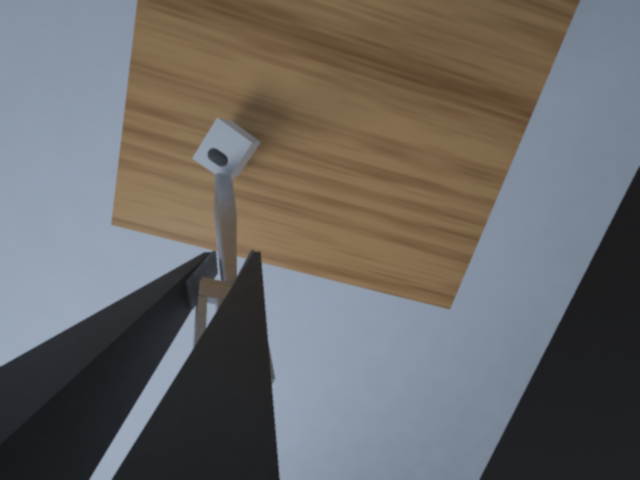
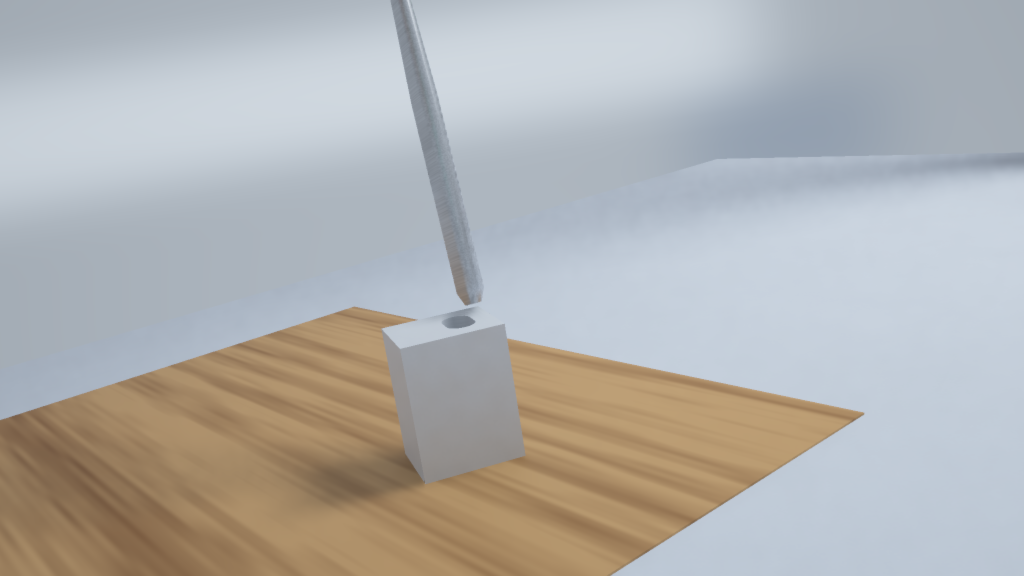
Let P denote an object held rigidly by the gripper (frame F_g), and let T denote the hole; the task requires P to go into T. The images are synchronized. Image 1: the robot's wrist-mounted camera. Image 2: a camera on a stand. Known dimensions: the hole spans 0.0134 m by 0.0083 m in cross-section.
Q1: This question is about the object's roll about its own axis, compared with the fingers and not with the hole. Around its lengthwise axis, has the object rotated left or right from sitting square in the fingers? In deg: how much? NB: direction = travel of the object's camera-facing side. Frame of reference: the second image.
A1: 23 degrees left
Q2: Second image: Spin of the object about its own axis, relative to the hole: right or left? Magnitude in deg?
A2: 15 degrees right
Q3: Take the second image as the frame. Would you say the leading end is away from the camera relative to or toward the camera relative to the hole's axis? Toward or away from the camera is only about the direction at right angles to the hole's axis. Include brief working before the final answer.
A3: The second image: leading end at (473, 303), hole at (458, 322)
The first image: leading end at (223, 176), hole at (217, 157)
Let g be the gap along the axis, d the offset away from the second image's camera, and s the offset to the right in the second image
s ≈ 5.2 mm
In the second image it looks 4.5 mm out along the axis: 0.97 g + 0.26 d = 4.5
In the first image it looks 12.0 mm across the axis (down is positive): 0.88 d + 0.47 s = 12.0
Solving: g = 1.7 mm, d = 10.9 mm
Answer: away
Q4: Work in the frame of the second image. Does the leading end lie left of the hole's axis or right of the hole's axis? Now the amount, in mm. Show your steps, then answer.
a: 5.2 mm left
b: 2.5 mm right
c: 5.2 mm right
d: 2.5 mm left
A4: Leading end at (473, 303), hole at (458, 322)
Gap along the axis ≈ 1.8 mm
Pushed straight in, it lands at (474, 309)
Its miss has a component of 18.1 px right
Scale that way ≈ 3.49 px/mm
Offset = 18.1 / 3.49 = 5.2 mm
Answer: c
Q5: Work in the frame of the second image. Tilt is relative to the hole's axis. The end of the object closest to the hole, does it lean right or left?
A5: It leans right.
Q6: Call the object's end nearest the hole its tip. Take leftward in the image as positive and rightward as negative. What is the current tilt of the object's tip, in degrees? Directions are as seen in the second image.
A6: -4°
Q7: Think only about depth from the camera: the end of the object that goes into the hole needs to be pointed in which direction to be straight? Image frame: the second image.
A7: Away from the camera
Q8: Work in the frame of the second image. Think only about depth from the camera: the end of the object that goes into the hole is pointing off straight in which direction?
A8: Toward the camera
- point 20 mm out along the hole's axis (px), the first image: (208, 159)
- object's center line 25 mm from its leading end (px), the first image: (224, 189)
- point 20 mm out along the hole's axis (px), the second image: (446, 253)
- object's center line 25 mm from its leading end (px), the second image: (453, 220)
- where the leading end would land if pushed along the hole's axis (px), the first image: (224, 176)
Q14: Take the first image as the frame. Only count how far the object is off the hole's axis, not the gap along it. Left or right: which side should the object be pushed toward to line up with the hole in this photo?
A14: left
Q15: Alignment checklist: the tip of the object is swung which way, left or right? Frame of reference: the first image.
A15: left
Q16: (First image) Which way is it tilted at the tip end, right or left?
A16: left
